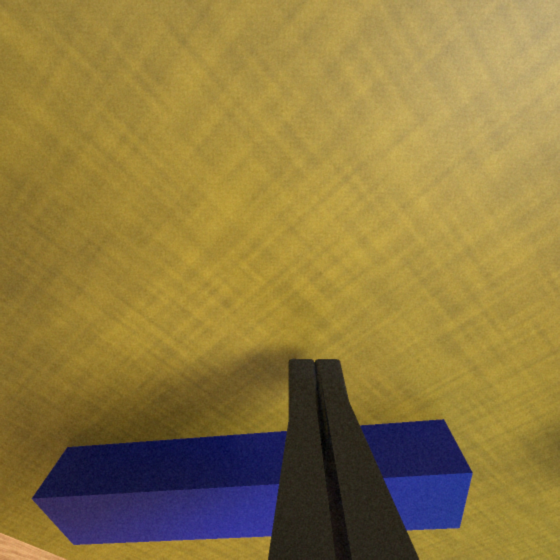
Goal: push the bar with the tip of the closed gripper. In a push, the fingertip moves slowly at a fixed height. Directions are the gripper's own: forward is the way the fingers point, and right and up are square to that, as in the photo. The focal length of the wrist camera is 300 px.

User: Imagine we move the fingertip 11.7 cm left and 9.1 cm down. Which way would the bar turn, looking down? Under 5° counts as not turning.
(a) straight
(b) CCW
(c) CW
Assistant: b

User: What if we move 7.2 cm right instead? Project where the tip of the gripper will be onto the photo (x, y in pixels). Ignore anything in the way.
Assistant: [506, 378]

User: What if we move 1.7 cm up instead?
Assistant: [315, 339]

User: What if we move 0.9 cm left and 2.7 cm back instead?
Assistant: [289, 441]

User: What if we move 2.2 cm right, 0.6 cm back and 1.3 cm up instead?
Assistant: [381, 363]
